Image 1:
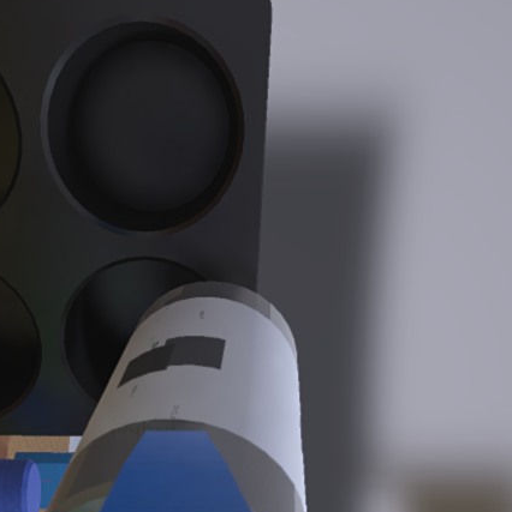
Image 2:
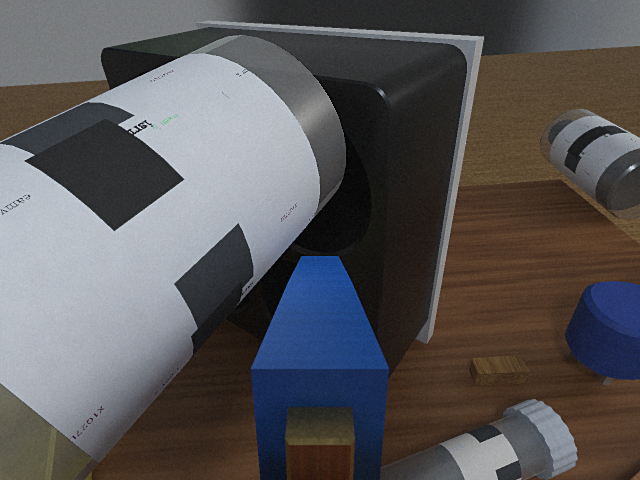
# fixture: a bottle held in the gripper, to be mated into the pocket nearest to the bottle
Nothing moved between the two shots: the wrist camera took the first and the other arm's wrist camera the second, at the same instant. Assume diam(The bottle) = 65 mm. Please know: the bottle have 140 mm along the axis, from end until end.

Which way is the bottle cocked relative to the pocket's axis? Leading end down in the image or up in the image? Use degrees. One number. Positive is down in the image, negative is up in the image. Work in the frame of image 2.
-9
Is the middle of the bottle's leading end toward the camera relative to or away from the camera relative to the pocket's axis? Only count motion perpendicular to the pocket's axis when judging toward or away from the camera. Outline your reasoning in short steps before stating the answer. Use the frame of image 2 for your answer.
Image 2: leading end at (267, 132), pocket at (295, 183)
Image 1: leading end at (212, 359), pocket at (146, 346)
Let g be the gap along the axis, d the offset away from image 2's camera, and s the offset downward in image 2
s ≈ -22.0 mm
In image 2 it looks -1.7 mm out along the axis: 0.74 g + 0.67 d + 0.06 s = -1.7
In image 1 it looks 0.2 mm out along the axis: 0.32 g - 0.68 d + 0.66 s = 0.2
Solving: g = 13.4 mm, d = -15.3 mm
Final answer: toward
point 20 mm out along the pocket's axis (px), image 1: (143, 362)
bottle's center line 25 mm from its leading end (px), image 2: (222, 167)
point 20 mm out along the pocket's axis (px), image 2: (262, 204)
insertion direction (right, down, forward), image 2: [0.59, -0.49, 0.64]
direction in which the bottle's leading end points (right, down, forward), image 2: [0.50, -0.61, 0.62]
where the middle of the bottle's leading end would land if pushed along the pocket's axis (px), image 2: (291, 120)
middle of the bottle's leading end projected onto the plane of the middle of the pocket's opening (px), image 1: (211, 348)
